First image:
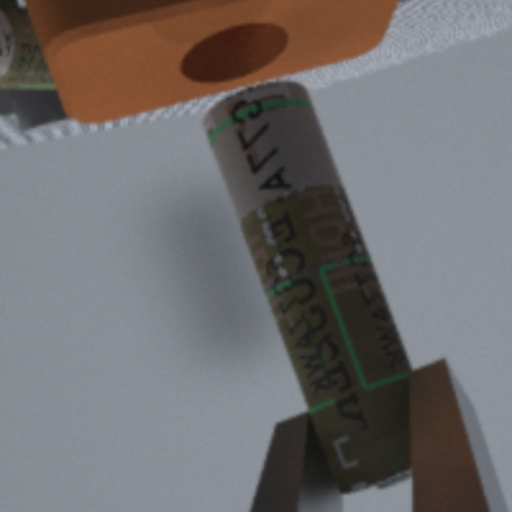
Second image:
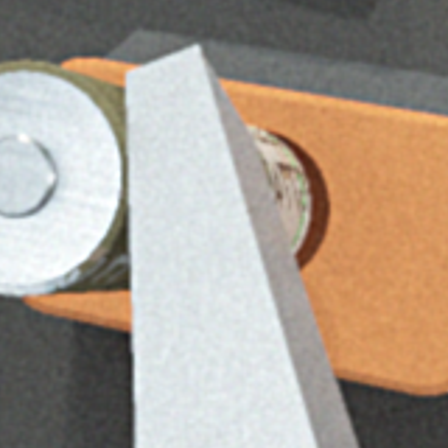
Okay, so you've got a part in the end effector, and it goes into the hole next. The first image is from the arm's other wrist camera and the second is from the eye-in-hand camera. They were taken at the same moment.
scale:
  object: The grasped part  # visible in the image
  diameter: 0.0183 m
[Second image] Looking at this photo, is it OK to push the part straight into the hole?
Yes. It's lined up and straight, so slide it straight in.
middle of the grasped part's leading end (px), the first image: (255, 107)
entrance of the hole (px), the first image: (235, 54)
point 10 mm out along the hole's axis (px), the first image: (255, 110)
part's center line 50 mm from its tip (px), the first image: (360, 389)
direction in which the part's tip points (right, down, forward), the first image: [-0.35, -0.94, 0.03]
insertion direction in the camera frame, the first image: [-0.35, -0.94, 0.04]
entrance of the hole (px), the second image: (252, 208)
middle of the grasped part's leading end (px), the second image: (231, 205)
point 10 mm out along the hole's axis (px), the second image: (230, 205)
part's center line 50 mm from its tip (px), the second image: (84, 185)
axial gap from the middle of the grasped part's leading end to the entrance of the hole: 9.5 mm
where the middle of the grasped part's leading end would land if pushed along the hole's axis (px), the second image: (251, 207)
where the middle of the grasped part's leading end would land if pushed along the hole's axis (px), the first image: (235, 54)
